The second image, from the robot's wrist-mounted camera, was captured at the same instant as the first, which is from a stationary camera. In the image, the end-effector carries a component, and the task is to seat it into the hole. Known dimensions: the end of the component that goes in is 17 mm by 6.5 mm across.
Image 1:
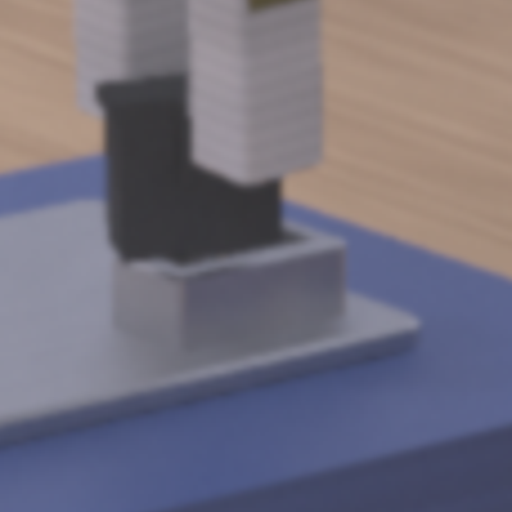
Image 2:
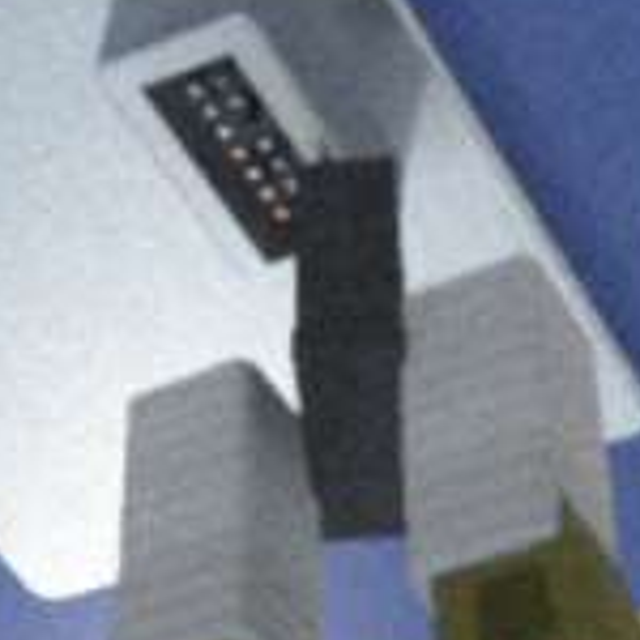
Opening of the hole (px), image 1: (228, 246)
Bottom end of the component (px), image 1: (195, 245)
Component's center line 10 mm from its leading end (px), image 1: (192, 155)
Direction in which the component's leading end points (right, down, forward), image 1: [0.05, 0.96, 0.28]
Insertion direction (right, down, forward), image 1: [0.02, 0.98, 0.19]
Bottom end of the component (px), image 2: (354, 247)
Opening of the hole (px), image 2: (249, 163)
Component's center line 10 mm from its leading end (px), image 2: (357, 355)
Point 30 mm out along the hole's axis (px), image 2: (195, 498)
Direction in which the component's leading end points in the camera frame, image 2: [0.00, -0.71, 0.70]
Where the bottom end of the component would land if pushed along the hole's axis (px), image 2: (357, 222)
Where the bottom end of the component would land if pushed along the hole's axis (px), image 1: (195, 268)
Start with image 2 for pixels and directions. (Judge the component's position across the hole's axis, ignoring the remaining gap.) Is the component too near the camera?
No
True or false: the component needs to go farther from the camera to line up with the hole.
False
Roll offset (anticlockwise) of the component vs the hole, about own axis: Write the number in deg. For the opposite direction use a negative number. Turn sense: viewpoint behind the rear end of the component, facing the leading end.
-23
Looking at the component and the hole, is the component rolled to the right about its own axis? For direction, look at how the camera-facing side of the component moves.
Yes
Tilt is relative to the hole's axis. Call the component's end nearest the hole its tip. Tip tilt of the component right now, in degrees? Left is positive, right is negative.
+6°
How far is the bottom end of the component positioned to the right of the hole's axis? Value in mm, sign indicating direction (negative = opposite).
8
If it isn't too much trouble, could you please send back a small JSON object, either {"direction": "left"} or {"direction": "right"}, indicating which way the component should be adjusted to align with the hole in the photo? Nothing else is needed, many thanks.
{"direction": "left"}
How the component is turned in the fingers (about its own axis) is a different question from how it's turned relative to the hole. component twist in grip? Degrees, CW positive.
+23°
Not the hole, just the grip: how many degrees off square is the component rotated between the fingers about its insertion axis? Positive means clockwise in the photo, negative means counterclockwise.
23°
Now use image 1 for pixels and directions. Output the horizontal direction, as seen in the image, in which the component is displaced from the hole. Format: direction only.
left
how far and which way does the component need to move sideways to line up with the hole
3 mm right
